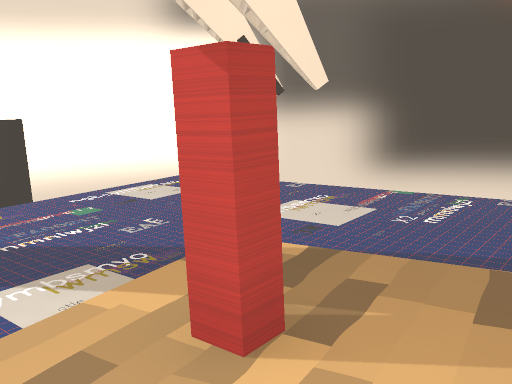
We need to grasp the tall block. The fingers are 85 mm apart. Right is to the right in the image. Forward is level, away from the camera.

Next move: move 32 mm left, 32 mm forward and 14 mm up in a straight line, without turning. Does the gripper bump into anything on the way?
Yes.
